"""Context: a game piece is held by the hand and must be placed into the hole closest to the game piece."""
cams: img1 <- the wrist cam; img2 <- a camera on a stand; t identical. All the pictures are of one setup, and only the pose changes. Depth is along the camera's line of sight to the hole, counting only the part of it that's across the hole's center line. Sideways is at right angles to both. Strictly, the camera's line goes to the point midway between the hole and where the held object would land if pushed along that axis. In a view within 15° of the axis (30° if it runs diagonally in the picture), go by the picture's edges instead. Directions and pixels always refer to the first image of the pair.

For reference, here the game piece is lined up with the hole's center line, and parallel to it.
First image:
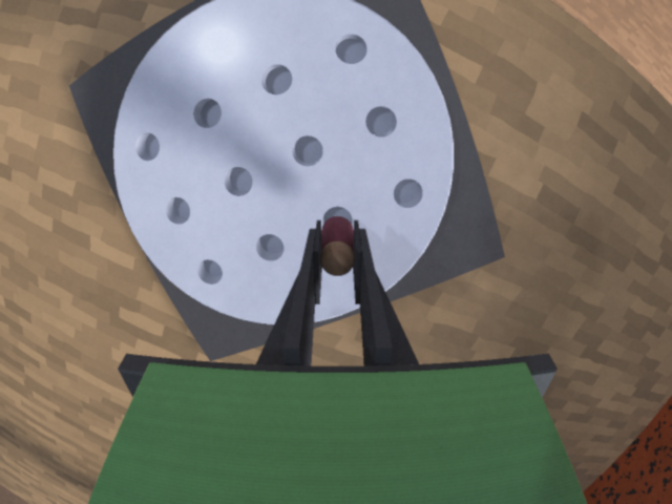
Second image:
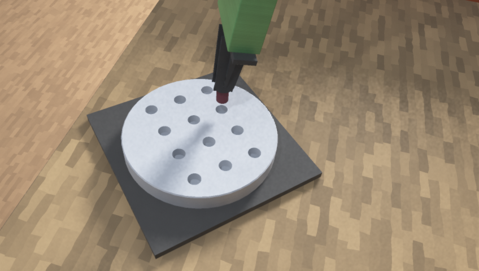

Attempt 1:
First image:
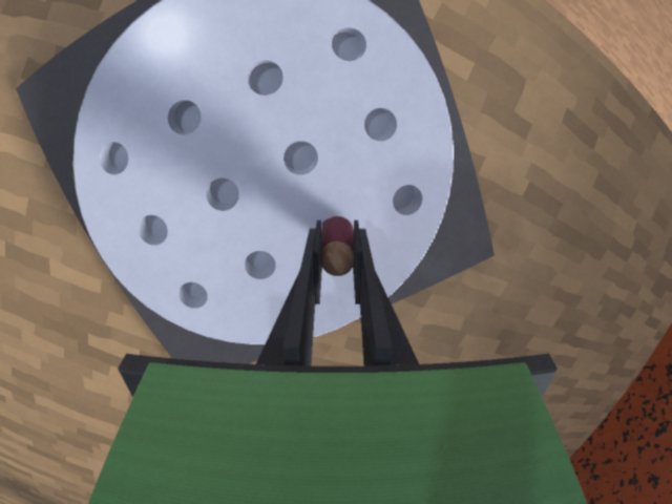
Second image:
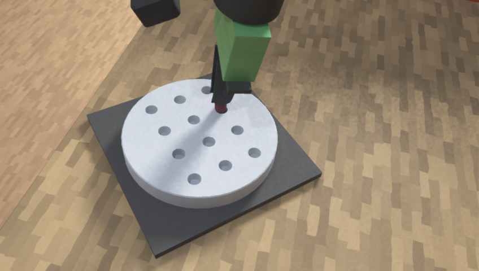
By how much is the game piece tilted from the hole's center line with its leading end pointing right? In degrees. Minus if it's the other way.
8
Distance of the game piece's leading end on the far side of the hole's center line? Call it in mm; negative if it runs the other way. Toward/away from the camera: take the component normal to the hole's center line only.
-0.4
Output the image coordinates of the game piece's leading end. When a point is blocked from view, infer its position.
x=337, y=231
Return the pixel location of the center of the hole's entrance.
x=333, y=232
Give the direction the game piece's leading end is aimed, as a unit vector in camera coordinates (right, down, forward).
[0.00, -0.34, 0.94]

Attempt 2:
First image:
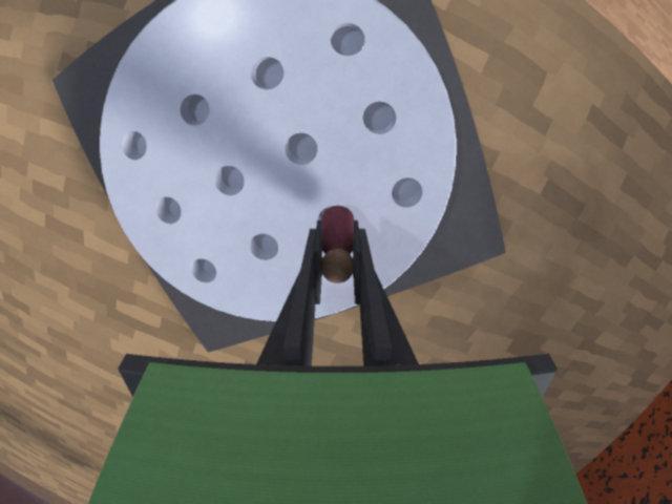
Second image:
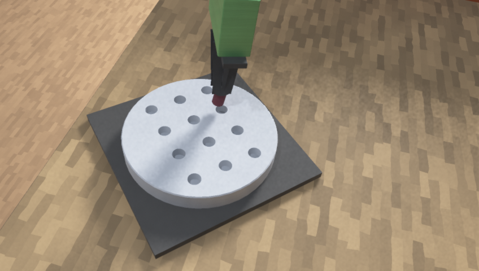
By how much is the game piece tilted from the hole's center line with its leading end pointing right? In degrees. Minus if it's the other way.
0
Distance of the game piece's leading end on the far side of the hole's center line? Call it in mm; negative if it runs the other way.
-4.7
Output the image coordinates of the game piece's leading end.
x=338, y=218
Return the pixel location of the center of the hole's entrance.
x=333, y=220
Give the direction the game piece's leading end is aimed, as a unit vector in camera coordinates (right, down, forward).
[0.01, -0.59, 0.80]
